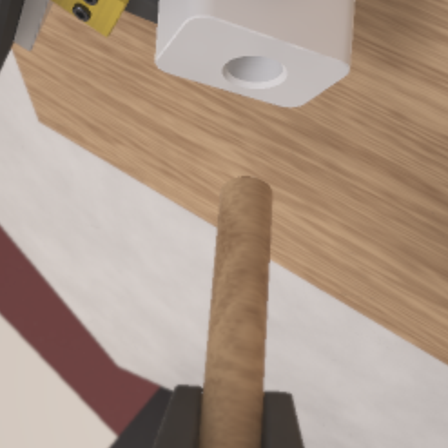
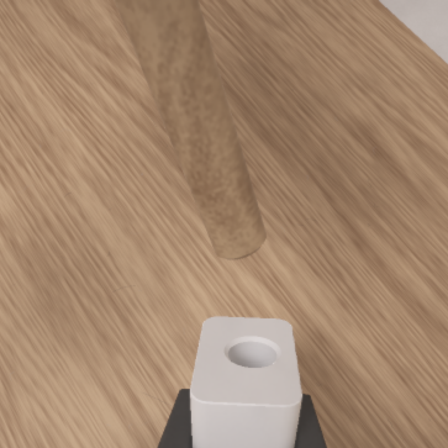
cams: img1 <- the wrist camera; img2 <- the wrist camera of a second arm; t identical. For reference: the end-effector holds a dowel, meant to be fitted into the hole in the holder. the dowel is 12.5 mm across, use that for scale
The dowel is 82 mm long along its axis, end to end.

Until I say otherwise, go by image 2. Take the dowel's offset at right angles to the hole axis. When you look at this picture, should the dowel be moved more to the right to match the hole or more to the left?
right
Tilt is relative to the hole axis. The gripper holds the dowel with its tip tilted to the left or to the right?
The tip is tilted to the right.
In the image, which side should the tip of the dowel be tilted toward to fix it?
Left
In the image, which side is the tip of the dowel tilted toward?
Right
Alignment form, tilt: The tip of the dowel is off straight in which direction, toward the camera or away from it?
The tip is off straight by 10° away from the camera.
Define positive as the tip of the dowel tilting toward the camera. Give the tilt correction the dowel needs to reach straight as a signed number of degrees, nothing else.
10
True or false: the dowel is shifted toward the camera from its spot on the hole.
True
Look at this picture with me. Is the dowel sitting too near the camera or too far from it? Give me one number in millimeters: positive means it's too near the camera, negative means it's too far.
+2.0 mm
